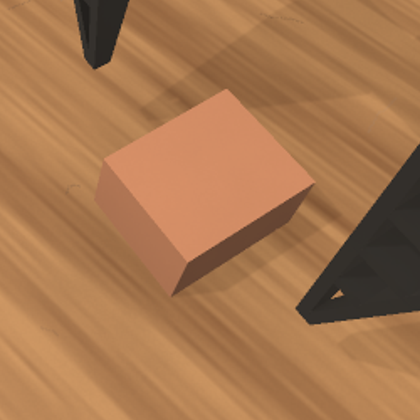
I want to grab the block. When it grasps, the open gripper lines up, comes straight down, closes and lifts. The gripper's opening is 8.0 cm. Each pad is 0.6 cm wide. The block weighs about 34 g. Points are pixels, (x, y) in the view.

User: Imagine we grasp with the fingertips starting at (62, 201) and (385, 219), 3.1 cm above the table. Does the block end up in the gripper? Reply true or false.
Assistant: false
